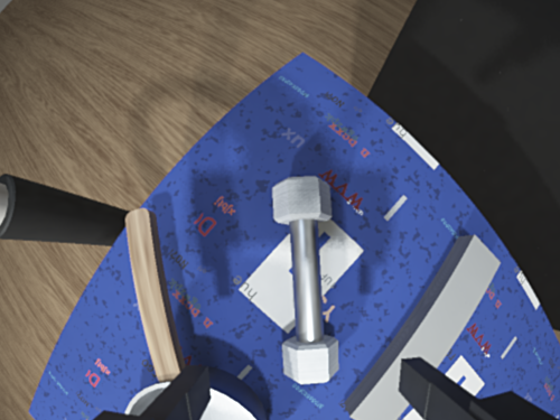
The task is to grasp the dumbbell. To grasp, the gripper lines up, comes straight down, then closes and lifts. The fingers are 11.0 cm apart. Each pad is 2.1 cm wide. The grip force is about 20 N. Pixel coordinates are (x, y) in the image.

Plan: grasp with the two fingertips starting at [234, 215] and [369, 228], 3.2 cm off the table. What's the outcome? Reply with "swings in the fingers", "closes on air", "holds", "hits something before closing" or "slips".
slips
